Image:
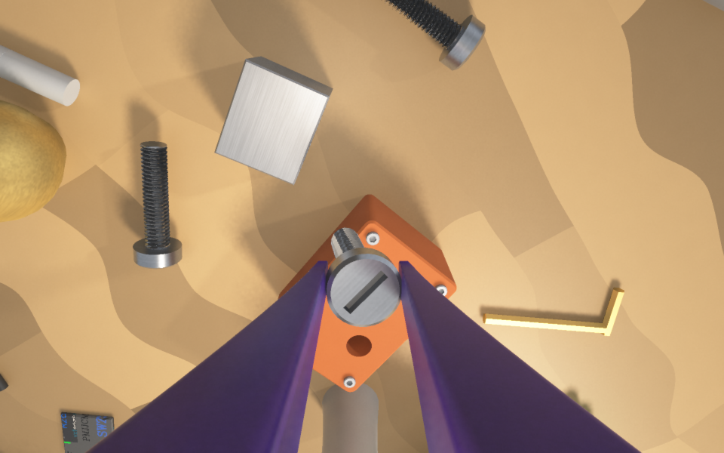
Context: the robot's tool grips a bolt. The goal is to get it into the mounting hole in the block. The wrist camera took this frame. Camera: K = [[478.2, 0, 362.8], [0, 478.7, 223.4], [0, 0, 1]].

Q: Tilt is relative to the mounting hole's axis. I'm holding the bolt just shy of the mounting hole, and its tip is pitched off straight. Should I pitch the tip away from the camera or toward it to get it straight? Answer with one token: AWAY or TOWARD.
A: TOWARD

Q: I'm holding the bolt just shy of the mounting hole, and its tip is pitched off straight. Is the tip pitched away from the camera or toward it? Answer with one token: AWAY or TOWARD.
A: AWAY

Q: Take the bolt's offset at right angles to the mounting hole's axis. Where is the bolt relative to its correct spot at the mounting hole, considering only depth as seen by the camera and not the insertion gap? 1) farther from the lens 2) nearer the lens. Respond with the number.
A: 2

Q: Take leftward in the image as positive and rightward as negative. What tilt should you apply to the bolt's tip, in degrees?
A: -7°

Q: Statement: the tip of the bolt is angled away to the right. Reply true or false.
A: false

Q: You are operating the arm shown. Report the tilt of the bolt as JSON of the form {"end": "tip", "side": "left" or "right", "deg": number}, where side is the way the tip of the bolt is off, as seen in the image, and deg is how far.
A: {"end": "tip", "side": "left", "deg": 7}

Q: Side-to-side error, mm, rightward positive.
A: -5.4 mm

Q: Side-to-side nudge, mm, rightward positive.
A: 5.4 mm
